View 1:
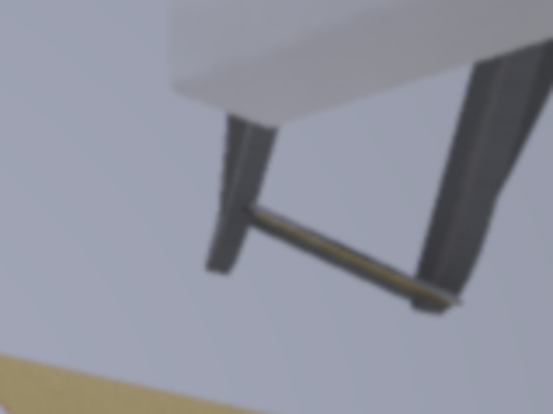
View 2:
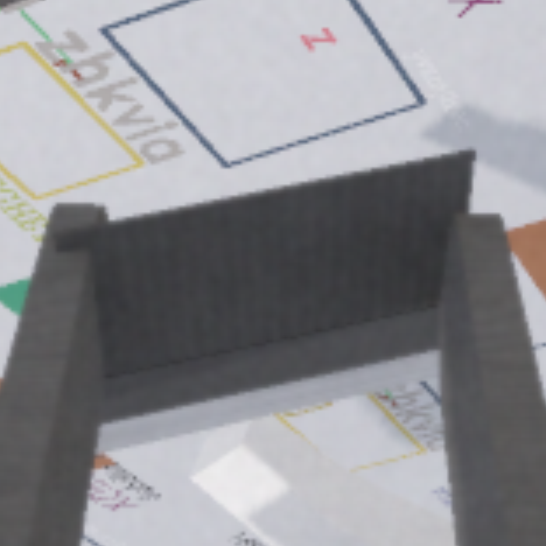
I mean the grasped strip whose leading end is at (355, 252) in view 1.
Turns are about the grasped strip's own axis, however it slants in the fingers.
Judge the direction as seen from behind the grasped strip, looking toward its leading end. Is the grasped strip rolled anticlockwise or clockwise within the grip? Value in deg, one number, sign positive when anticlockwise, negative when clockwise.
14.6
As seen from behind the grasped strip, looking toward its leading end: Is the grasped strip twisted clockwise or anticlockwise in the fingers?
anticlockwise
